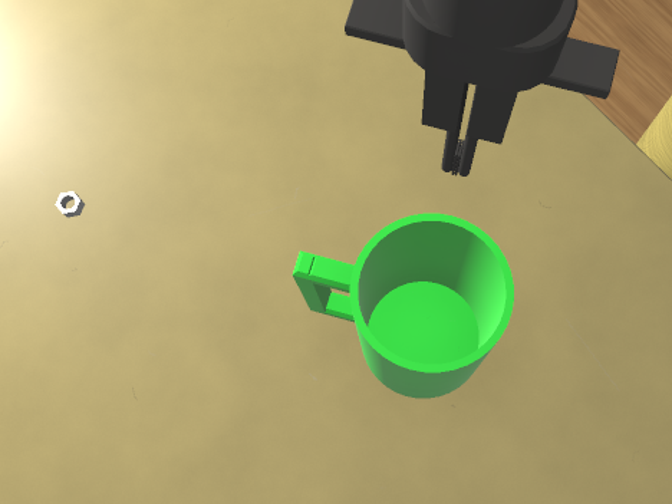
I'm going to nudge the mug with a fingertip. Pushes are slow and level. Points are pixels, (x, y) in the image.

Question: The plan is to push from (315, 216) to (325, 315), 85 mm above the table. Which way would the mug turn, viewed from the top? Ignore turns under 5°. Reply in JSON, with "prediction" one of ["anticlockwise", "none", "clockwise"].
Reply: {"prediction": "anticlockwise"}

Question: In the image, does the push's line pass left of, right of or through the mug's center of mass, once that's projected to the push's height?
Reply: Left of it

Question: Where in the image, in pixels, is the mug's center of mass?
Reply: (413, 316)

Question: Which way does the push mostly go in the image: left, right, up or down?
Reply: down
